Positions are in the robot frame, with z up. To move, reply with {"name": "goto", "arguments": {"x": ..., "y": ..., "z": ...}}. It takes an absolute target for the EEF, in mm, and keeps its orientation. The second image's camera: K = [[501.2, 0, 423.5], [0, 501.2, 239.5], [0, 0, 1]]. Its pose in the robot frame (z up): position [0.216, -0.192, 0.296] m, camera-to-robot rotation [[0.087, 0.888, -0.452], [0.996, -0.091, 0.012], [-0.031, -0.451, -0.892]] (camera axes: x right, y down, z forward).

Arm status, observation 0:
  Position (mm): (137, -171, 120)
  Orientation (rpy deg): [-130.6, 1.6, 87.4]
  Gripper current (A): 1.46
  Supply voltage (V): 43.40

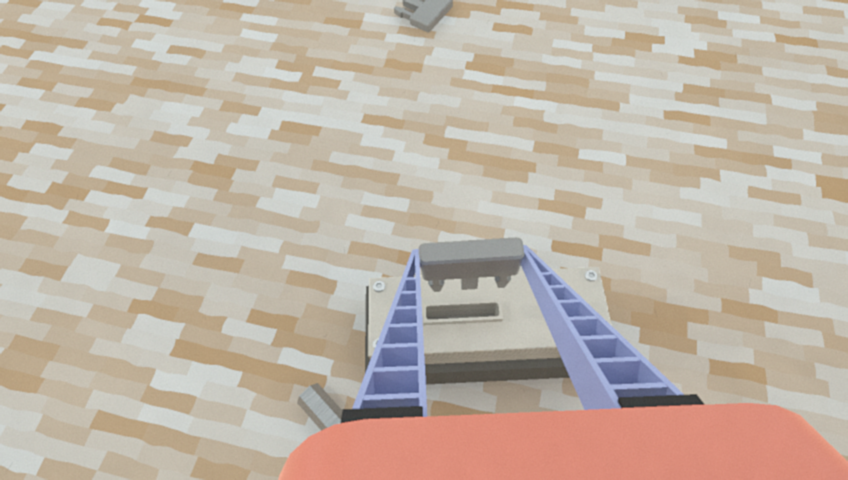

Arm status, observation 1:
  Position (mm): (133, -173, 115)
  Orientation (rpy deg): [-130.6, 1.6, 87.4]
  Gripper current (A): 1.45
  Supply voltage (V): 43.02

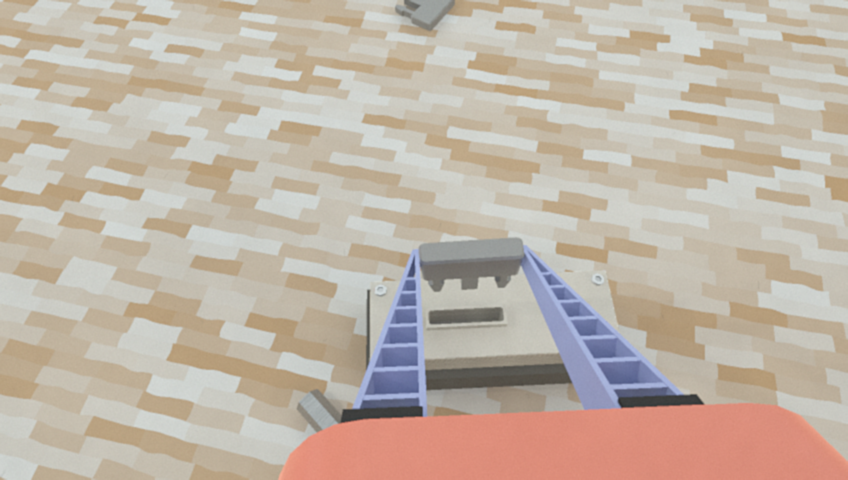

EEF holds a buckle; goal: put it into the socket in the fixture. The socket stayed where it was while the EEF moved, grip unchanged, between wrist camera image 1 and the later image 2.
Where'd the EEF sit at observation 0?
(137, -171, 120)
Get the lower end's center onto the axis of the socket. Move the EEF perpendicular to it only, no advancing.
{"name": "goto", "arguments": {"x": 138, "y": -174, "z": 115}}
